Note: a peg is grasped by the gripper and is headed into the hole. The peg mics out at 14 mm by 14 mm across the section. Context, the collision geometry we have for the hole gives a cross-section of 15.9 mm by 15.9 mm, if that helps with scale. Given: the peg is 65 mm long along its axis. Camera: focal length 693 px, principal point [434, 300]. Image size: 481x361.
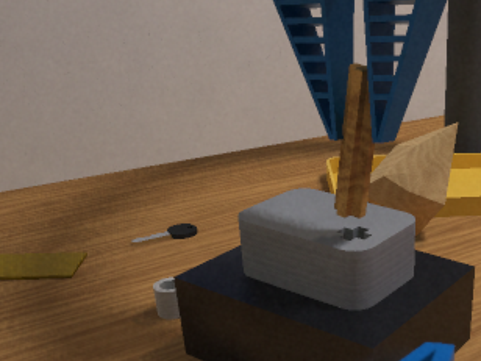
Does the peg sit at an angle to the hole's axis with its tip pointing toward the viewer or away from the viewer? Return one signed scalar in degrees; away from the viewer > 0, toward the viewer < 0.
1

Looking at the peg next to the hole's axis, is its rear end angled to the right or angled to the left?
Right

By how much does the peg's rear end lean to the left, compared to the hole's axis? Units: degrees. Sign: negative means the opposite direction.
-8

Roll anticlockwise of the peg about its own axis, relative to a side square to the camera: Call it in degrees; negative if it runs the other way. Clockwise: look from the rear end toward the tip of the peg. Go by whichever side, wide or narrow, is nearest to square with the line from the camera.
-31

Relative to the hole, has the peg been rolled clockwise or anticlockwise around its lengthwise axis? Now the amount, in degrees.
Anticlockwise, 2°
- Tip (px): [349, 213]
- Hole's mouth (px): [354, 233]
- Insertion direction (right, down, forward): [-0.04, 0.88, 0.48]
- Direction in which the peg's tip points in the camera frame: [-0.17, 0.86, 0.48]
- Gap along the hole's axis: 11.3 mm
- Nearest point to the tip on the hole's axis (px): [353, 210]
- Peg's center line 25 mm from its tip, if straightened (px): [348, 159]
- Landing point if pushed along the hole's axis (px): [350, 235]
